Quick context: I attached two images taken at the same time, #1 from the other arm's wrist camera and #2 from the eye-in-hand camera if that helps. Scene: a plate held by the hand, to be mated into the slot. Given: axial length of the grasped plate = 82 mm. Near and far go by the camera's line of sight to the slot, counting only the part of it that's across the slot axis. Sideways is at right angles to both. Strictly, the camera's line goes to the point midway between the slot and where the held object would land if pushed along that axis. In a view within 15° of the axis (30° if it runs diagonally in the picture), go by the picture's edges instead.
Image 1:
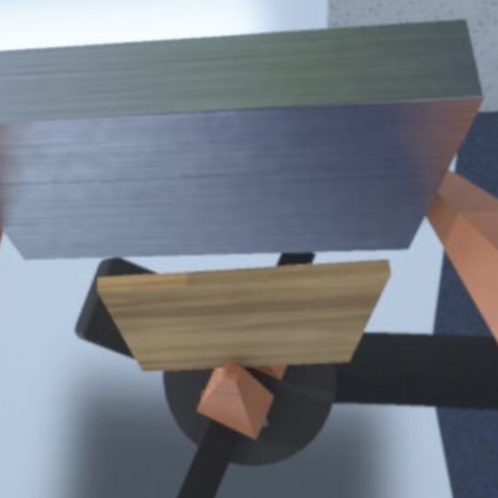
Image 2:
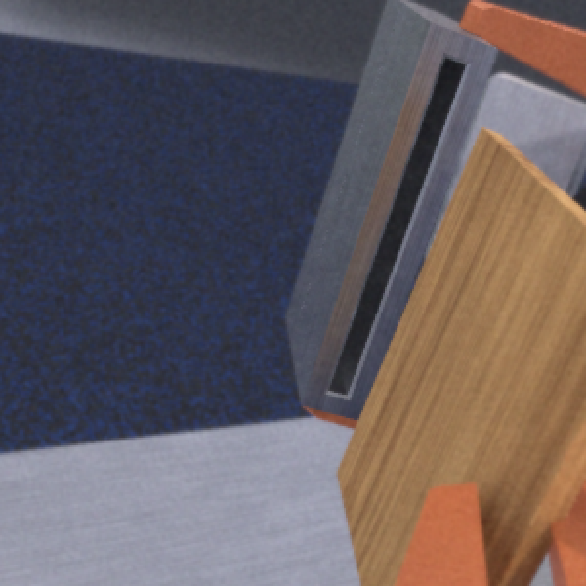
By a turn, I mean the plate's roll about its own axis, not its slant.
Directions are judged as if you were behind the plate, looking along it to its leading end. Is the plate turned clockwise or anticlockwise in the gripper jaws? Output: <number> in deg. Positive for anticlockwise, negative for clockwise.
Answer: -28
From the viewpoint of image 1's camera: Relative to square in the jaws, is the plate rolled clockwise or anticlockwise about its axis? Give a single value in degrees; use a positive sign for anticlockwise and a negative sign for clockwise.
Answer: 28
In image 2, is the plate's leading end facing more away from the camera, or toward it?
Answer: away
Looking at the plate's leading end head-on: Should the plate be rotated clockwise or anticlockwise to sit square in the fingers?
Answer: clockwise
